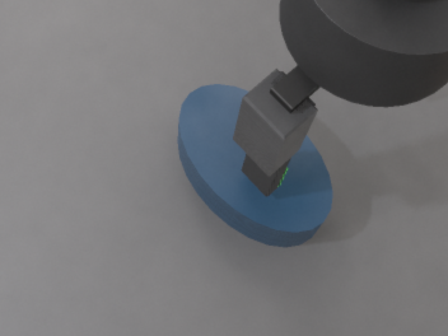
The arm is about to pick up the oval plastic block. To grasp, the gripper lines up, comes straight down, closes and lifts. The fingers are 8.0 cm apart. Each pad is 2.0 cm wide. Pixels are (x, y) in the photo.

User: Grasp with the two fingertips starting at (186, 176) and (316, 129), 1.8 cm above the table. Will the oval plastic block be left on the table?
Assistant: No.
